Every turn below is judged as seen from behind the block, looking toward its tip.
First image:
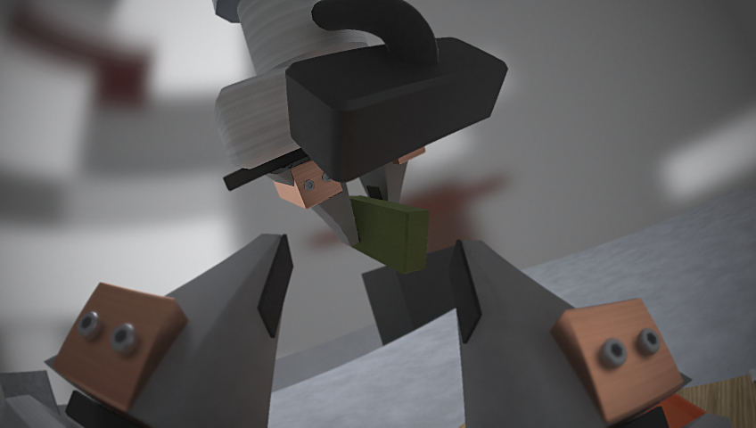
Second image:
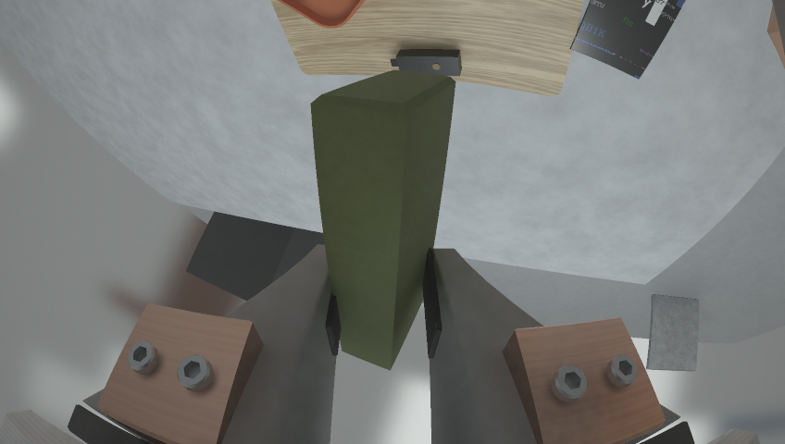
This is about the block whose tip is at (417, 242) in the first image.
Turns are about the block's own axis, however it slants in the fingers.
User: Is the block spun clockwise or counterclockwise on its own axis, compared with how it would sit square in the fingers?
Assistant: counterclockwise

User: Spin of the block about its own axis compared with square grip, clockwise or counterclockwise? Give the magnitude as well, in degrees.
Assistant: counterclockwise, 22°
